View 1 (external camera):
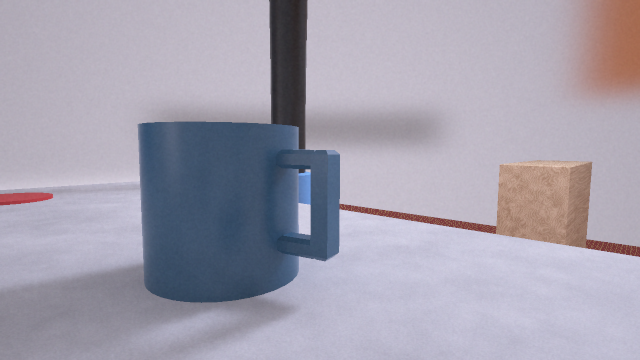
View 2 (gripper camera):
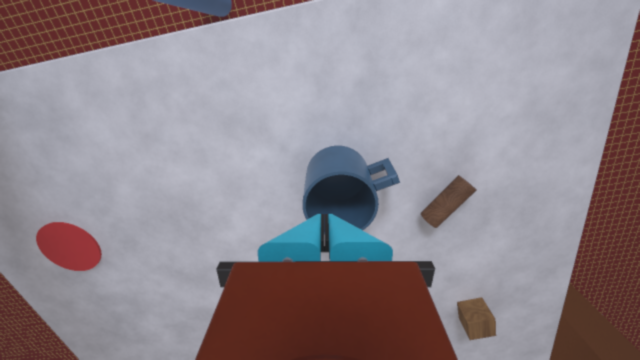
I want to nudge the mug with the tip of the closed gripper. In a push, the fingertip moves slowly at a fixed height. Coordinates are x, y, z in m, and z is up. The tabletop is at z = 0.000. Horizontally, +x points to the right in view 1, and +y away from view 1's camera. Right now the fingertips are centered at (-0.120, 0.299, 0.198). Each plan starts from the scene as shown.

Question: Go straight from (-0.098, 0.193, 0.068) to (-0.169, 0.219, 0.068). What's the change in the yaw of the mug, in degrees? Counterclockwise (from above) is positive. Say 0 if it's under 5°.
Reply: -37

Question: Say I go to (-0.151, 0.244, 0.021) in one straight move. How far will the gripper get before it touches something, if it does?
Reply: About 0.162 m

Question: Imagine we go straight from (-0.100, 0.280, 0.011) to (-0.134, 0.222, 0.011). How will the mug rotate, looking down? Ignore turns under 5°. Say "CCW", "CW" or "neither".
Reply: CW

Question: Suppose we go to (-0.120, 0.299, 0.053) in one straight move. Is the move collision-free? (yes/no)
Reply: yes
